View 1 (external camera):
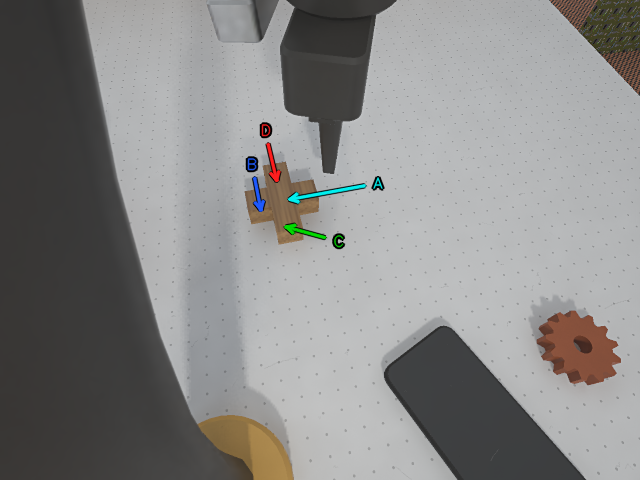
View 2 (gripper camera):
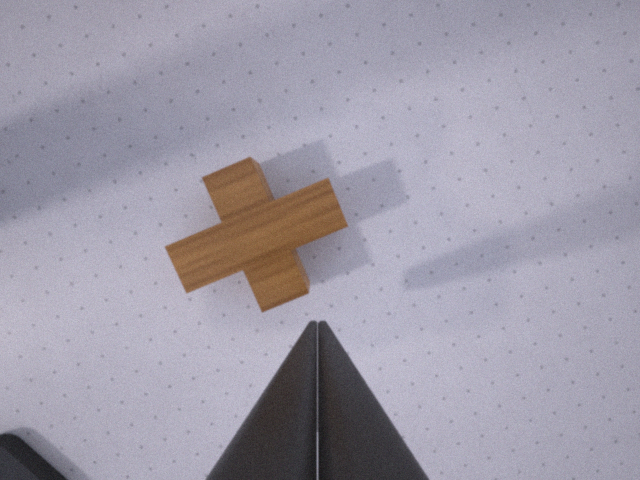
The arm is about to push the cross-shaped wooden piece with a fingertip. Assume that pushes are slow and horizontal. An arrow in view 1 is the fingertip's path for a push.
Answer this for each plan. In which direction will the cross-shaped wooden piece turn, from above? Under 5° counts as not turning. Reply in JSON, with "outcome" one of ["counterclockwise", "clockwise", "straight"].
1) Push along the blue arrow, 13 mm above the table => {"outcome": "counterclockwise"}
